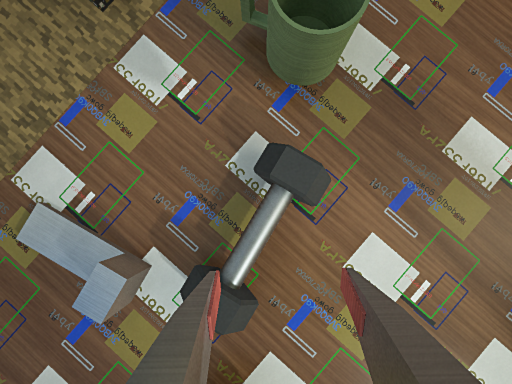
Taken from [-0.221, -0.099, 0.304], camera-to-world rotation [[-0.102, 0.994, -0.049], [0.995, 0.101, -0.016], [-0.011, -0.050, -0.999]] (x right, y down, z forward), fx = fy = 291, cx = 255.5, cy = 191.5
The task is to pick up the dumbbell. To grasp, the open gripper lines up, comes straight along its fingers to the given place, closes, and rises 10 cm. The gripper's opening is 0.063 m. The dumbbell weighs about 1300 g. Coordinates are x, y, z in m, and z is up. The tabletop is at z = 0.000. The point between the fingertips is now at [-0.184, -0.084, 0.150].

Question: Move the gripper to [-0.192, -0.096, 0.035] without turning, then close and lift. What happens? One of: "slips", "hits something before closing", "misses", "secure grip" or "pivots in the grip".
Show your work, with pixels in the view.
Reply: Open fingertips: [224, 238] and [293, 237]
Their height above the table: 0.035 m
Way in: clear.
The fingers overlap it by 0.011 m from their tips.
They meet a corner or a slope.
That's too steep for friction to hold.
Answer: slips

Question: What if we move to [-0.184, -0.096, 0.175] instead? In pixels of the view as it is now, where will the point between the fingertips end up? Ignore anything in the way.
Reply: [256, 290]

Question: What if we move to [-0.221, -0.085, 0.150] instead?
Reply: [285, 209]
